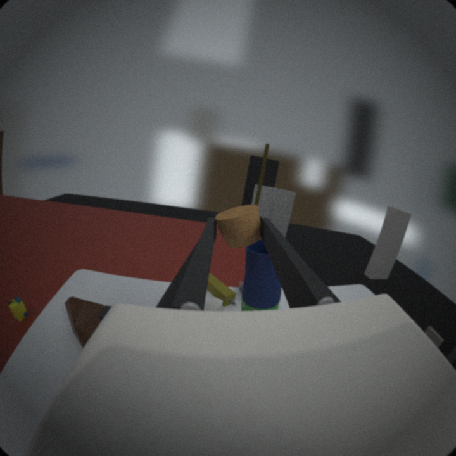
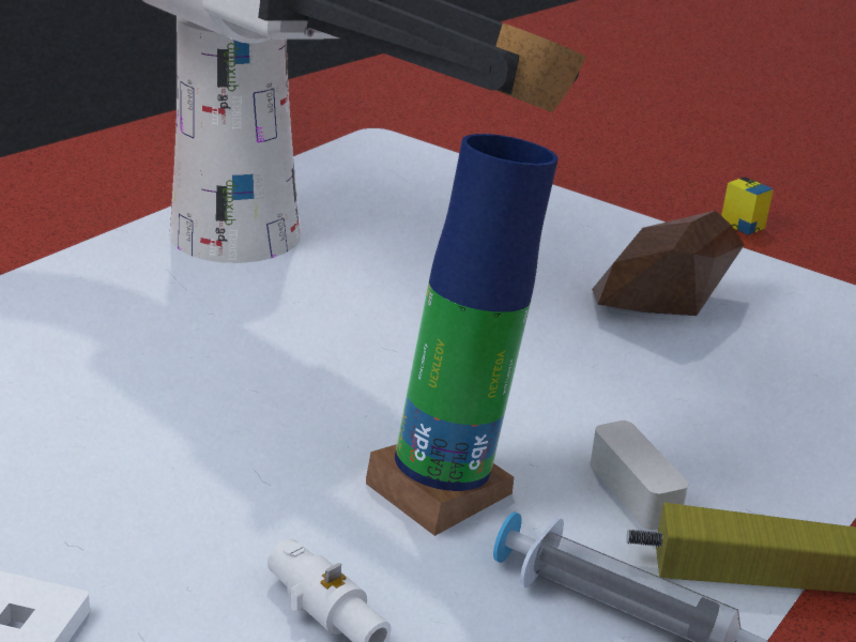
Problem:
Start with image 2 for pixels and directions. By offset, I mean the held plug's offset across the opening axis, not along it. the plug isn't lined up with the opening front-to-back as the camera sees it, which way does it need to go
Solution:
forward, toward the camera
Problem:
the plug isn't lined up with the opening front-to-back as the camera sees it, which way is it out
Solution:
back, away from the camera
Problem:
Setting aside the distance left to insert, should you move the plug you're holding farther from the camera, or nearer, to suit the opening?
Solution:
Nearer
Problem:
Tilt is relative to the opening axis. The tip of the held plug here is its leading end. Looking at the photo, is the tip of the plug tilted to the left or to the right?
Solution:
To the left.
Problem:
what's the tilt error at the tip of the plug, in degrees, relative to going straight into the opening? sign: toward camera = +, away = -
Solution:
+12°
